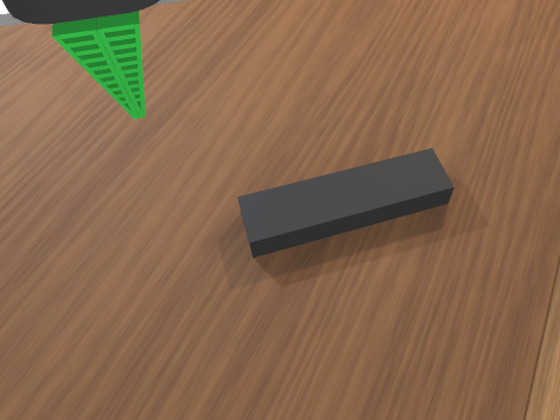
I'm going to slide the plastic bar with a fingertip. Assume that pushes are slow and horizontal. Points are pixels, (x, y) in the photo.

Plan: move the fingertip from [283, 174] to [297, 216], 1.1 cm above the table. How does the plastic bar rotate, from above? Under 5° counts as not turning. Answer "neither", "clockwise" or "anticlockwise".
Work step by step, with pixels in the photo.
In the photo, it goes mostly down.
The center of mass is at [346, 200].
The push's line passes left of the center of mass.
Pushing down, left of the center of mass, turns it counterclockwise.
Answer: anticlockwise
